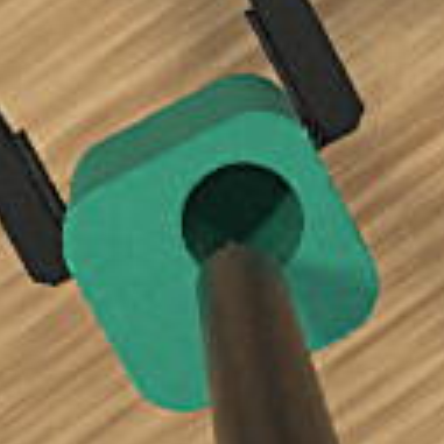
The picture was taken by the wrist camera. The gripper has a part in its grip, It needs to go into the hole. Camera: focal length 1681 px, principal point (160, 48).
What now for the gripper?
It's lined up and straight, so slide it straight in.
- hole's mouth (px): (242, 224)
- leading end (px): (231, 243)
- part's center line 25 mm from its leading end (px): (246, 311)
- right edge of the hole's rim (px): (304, 224)
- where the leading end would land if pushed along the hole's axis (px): (227, 224)
